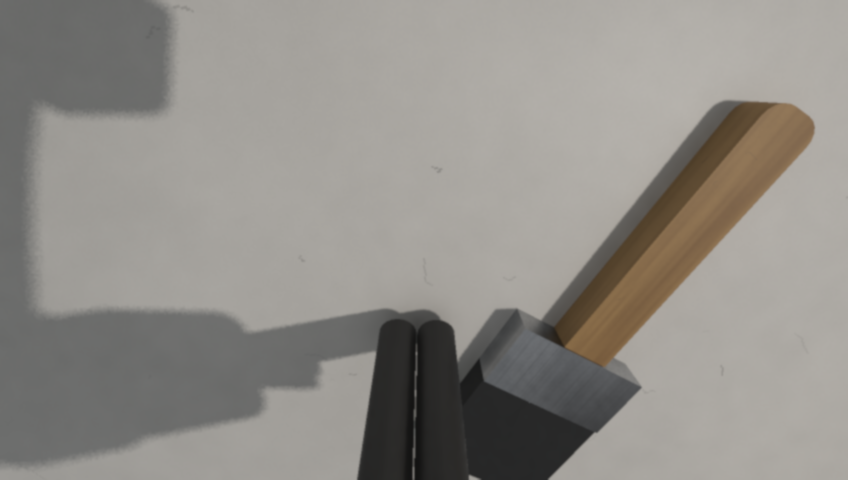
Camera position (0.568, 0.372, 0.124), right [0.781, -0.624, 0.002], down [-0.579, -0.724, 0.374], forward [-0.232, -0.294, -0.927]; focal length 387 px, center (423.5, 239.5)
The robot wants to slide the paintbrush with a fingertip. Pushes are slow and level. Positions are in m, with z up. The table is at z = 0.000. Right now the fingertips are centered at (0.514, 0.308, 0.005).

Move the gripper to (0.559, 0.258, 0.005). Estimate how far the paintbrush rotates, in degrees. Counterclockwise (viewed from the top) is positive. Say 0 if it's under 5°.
0

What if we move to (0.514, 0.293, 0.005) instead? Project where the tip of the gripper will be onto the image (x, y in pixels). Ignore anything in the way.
(441, 356)

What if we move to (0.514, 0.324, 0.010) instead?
(386, 309)

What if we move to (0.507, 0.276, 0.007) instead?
(453, 398)
